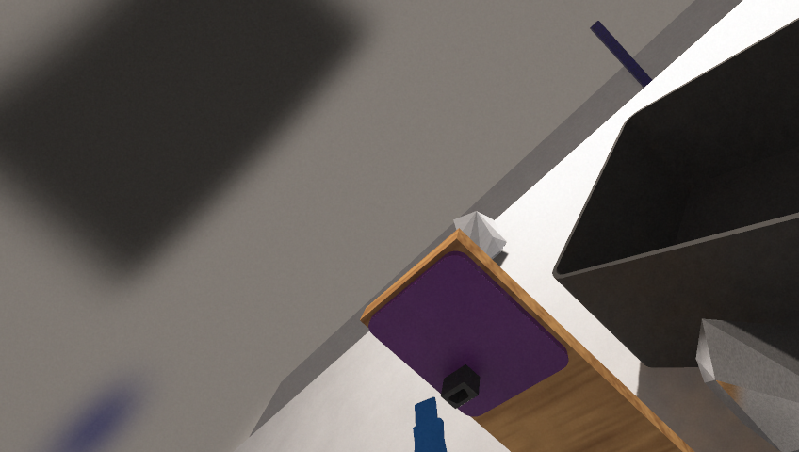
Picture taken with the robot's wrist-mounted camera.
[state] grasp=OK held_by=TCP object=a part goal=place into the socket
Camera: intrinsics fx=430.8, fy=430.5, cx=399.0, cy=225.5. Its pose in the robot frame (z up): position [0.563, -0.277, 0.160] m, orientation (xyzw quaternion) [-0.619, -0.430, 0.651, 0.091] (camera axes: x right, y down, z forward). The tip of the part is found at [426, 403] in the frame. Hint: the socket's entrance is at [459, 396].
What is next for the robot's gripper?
Tilt the part's back end 13° to the left, pivoting on its tip. Twist it 19° anticlockwise, as seen from its back end. Shift the part 8 mm to the right and 10 mm further from the camera. Then slide it straight in.

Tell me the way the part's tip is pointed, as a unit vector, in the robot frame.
[-0.98, -0.14, 0.17]

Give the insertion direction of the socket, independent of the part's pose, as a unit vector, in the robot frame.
[-1.00, 0.00, 0.00]

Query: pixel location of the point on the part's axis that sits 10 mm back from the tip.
[429, 438]

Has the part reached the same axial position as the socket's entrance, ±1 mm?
no

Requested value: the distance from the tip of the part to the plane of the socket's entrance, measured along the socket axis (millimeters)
14 mm

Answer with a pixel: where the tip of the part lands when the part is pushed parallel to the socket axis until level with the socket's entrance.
[434, 365]

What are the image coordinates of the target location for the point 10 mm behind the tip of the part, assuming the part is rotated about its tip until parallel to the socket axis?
[419, 436]

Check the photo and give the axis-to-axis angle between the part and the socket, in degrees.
13°
